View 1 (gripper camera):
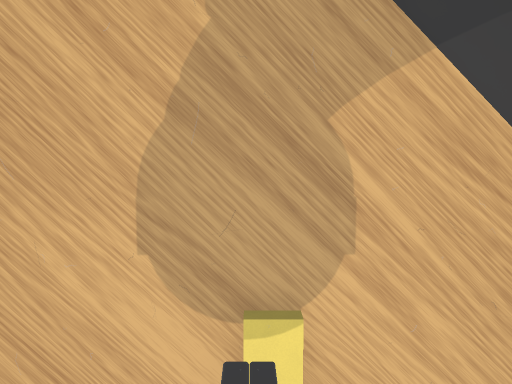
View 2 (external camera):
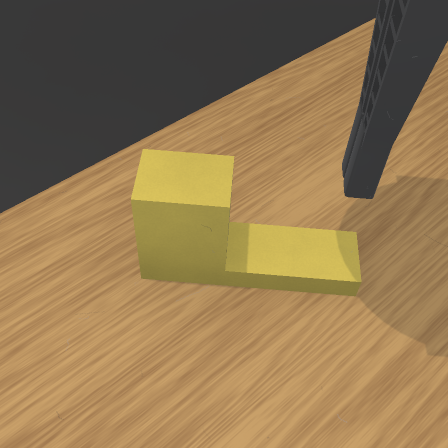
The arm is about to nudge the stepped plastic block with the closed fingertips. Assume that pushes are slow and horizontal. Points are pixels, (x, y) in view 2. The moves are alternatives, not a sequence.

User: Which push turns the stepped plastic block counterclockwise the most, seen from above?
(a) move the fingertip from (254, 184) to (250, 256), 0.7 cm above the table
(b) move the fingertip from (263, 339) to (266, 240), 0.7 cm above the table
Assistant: (b)
